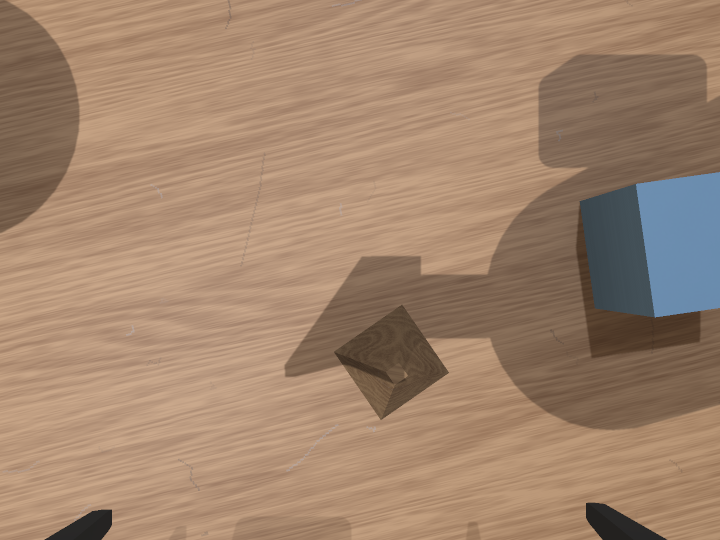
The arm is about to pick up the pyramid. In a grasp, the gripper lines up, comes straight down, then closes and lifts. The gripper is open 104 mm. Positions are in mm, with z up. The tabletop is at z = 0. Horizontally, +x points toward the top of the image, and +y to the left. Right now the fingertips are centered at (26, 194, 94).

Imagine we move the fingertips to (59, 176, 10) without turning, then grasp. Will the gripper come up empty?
Yes.

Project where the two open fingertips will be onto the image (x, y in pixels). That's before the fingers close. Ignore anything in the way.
(258, 328) and (536, 326)
